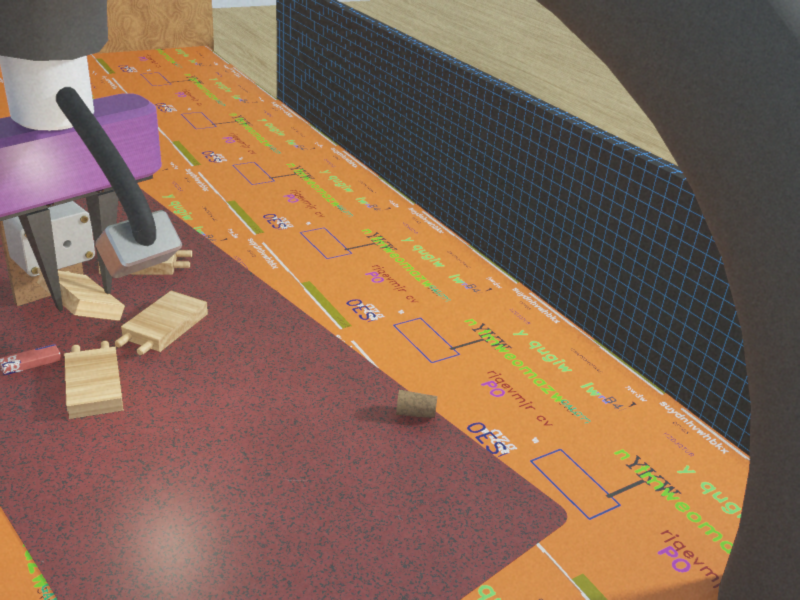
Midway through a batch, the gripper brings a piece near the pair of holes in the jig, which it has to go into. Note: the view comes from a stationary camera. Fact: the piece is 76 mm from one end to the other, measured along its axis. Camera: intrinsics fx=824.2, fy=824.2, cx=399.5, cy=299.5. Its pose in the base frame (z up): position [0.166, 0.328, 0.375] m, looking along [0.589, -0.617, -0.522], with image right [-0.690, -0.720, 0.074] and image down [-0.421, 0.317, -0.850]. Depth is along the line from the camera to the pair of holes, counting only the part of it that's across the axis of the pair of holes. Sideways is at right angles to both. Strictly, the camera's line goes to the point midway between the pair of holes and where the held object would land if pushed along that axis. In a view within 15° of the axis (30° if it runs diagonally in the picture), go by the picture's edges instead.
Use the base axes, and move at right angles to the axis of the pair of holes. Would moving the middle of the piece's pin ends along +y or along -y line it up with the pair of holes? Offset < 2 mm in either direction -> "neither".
-y

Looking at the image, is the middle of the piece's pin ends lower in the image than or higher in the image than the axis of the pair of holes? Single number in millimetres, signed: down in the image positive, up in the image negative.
14

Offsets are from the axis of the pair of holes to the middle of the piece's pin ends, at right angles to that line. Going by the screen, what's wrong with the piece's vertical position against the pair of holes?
It's low

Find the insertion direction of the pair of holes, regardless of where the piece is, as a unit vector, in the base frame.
[1.00, 0.00, 0.00]

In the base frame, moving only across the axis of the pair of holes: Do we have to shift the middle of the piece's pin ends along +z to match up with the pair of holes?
Yes

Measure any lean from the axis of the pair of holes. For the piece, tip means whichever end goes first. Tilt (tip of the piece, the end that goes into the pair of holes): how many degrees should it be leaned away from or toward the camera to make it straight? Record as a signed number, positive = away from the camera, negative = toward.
-3°

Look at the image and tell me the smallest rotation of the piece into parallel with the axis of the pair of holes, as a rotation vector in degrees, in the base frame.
[0, -3, 0]

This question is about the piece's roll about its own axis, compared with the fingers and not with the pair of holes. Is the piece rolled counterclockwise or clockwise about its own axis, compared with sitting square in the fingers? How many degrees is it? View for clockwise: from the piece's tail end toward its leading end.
29° clockwise

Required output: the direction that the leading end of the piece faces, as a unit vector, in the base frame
[1.00, 0.00, -0.05]

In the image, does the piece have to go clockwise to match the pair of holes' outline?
No.

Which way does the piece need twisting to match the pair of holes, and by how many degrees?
Counterclockwise, 28°

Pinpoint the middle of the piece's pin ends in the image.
x=53, y=272

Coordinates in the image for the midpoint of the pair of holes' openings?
x=54, y=248

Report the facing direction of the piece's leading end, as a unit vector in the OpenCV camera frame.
[-0.69, -0.38, 0.62]

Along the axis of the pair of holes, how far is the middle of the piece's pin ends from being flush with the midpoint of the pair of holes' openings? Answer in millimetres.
10 mm

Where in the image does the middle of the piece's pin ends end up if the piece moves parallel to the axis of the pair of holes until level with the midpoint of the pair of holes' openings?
x=47, y=266
